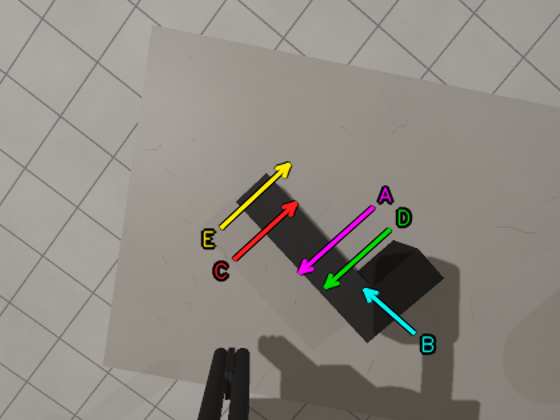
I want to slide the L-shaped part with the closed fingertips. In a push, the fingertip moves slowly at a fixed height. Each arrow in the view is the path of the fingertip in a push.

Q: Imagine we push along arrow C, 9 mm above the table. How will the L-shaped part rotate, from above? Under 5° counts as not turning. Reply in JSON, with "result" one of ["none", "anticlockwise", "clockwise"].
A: {"result": "clockwise"}
